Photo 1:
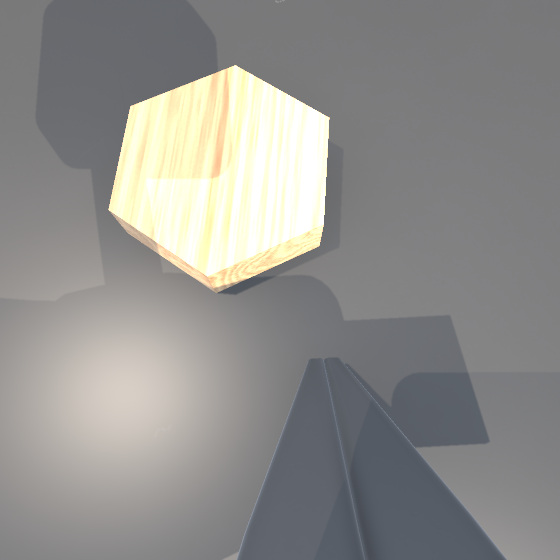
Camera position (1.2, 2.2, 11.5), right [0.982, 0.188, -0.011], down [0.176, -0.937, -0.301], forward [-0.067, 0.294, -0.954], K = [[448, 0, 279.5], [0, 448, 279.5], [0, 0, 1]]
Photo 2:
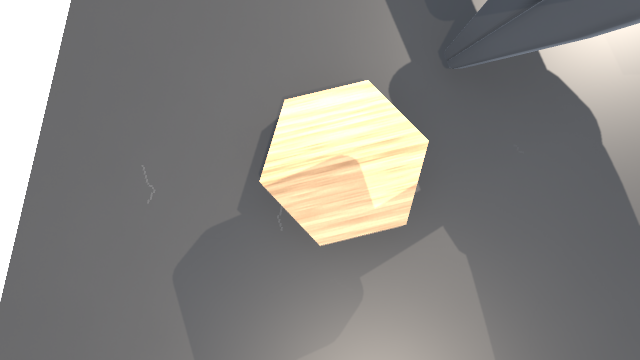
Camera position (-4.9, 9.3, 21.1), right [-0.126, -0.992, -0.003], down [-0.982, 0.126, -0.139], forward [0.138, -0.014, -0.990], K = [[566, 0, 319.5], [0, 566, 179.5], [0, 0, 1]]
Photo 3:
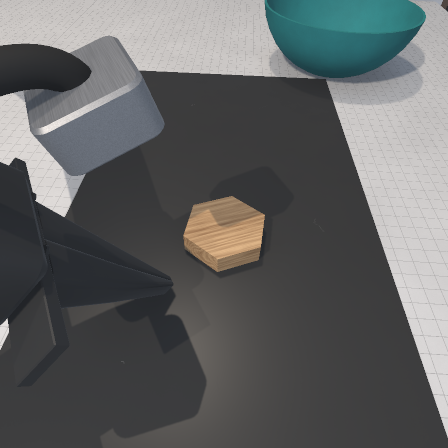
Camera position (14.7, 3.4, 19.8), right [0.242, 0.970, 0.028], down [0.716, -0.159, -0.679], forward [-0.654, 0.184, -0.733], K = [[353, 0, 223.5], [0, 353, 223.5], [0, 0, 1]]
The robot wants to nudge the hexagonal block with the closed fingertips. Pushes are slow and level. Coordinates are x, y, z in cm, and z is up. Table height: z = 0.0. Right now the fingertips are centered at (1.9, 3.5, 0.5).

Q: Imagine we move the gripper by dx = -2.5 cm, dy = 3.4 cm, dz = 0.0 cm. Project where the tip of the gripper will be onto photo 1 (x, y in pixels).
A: (251, 228)

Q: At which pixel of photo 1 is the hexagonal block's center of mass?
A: (225, 176)

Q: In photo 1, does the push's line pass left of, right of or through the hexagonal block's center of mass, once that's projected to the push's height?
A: Through it

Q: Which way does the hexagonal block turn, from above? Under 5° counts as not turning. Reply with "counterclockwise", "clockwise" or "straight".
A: straight
